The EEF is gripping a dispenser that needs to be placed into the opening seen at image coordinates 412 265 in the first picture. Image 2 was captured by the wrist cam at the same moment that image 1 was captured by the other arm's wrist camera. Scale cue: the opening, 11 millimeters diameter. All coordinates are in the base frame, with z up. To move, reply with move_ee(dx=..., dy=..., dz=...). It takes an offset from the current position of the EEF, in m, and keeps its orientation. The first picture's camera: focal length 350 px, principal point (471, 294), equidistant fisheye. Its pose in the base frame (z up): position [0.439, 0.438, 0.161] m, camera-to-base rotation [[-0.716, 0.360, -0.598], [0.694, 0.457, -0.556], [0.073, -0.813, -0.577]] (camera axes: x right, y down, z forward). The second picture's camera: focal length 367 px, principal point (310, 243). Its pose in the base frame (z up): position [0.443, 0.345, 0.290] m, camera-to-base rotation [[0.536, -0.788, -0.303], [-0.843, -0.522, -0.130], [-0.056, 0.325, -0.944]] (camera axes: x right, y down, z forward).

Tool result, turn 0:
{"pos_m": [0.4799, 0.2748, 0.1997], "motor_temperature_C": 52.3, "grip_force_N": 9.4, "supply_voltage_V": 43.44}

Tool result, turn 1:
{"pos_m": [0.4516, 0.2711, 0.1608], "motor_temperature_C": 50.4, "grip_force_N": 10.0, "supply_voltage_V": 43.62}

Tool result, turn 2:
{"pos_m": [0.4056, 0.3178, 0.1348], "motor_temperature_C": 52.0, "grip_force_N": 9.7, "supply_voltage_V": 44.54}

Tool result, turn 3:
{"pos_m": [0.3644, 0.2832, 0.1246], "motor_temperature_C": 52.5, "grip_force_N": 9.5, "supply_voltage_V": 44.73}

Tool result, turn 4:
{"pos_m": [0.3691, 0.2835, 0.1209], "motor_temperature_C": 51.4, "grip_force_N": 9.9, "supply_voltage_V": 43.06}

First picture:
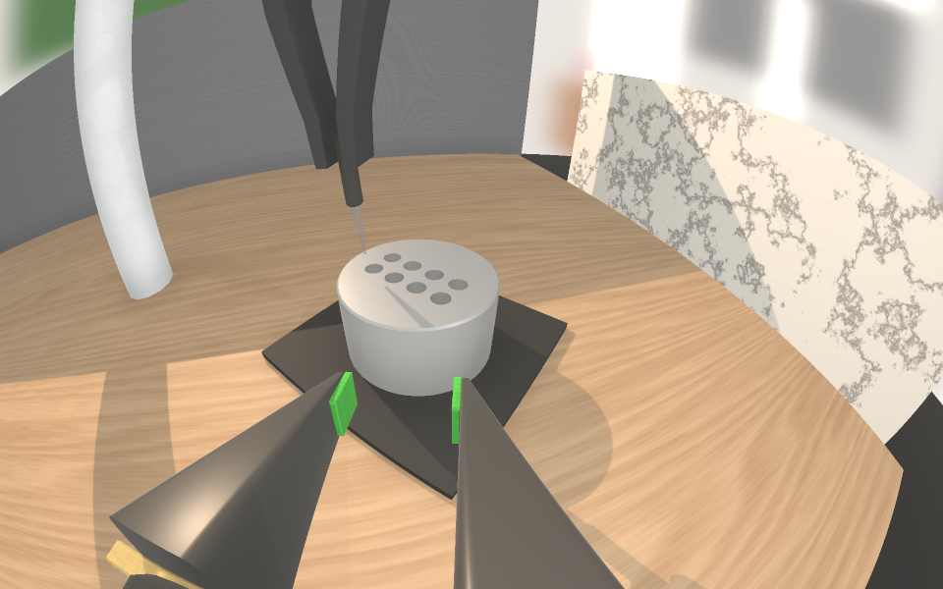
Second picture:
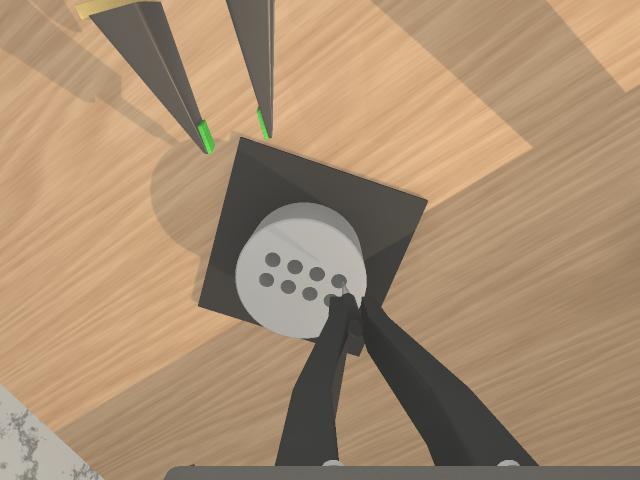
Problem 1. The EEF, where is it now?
[0.3691, 0.2835, 0.1209]
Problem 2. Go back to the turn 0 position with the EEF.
move_ee(dx=0.1108, dy=-0.0087, dz=0.0788)
